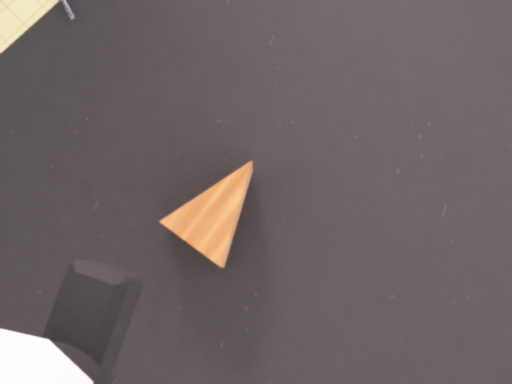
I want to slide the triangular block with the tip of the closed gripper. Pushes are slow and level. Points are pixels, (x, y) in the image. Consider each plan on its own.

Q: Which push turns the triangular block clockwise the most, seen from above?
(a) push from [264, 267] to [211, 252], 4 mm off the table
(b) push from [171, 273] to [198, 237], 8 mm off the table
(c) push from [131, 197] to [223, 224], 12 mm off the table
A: (a)

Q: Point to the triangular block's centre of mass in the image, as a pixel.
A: [213, 218]
